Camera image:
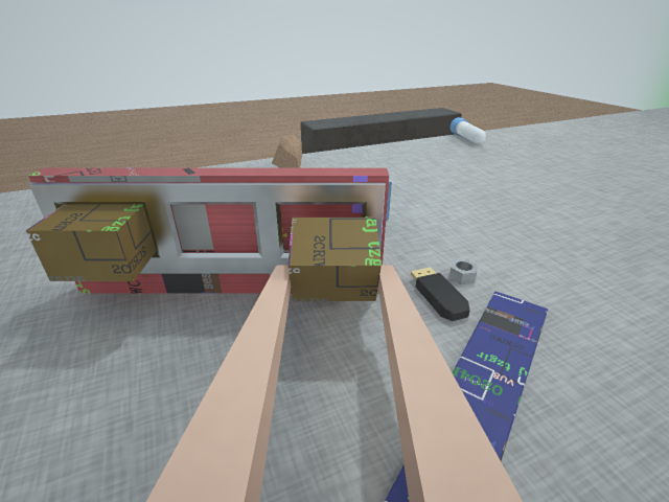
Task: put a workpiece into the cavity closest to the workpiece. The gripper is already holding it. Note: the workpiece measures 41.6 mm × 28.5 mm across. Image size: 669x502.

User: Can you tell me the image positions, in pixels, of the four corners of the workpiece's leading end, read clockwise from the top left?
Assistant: [292, 217], [375, 217], [371, 254], [296, 254]
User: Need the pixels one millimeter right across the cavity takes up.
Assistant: 1.9
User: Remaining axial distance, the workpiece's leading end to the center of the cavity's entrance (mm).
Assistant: 4.6 mm
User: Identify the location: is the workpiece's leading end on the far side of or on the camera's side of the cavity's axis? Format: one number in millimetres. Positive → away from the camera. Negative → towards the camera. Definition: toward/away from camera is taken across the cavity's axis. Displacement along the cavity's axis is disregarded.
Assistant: 0.8
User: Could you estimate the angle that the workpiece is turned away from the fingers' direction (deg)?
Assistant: 17
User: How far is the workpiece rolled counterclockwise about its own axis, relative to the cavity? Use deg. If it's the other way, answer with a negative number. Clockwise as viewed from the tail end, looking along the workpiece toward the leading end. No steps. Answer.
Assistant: 0
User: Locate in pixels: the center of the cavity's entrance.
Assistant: [321, 230]
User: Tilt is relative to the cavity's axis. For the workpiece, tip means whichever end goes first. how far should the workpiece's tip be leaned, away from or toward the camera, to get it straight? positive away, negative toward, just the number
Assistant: +17°
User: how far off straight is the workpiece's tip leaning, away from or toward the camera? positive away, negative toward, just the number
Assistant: -17°
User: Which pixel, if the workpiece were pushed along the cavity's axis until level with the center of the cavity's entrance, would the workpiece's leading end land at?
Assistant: [334, 232]
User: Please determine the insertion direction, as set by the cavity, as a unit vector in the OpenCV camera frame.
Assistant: [0.00, -0.52, 0.85]
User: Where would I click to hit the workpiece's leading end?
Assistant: [334, 236]
